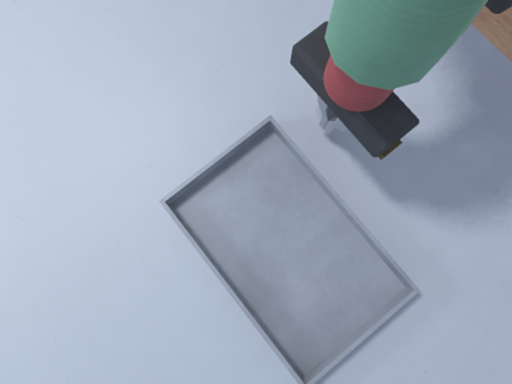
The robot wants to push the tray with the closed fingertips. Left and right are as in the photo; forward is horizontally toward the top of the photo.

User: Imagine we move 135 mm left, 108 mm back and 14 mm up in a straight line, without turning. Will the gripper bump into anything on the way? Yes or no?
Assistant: Yes
